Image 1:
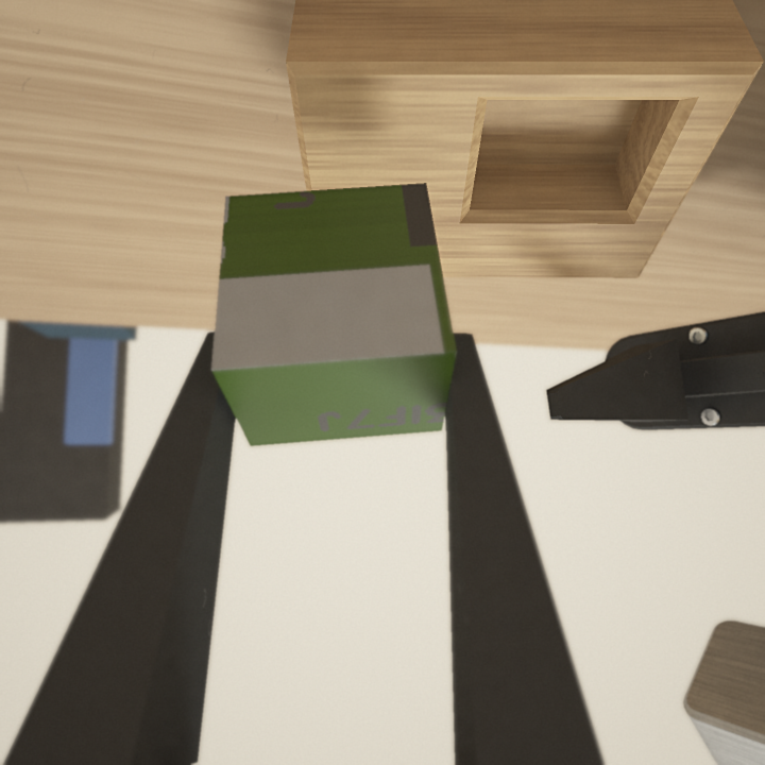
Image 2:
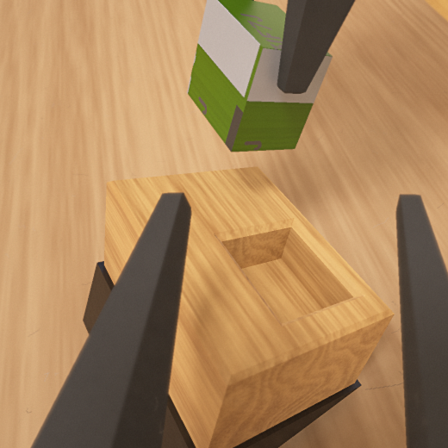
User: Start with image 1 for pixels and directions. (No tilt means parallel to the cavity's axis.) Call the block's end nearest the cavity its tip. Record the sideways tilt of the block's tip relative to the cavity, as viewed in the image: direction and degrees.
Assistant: Left, 5.8°

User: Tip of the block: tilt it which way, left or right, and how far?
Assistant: 5.8° to the right

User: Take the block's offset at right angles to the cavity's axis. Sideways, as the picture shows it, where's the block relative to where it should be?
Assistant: Too far left

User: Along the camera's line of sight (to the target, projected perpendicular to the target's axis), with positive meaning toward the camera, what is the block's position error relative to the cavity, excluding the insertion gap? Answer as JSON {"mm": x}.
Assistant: {"mm": 10}
